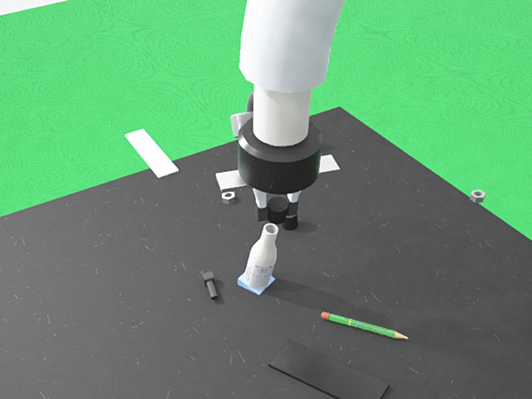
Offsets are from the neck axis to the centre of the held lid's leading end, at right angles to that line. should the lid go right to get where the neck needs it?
no

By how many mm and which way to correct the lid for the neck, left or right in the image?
2 mm left

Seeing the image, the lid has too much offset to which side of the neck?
The right

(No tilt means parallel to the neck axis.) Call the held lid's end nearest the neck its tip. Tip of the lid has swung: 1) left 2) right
2

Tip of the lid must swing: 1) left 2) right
1

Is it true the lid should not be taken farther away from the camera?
Yes

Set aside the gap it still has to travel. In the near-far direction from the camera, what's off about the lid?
It's too far from the camera.
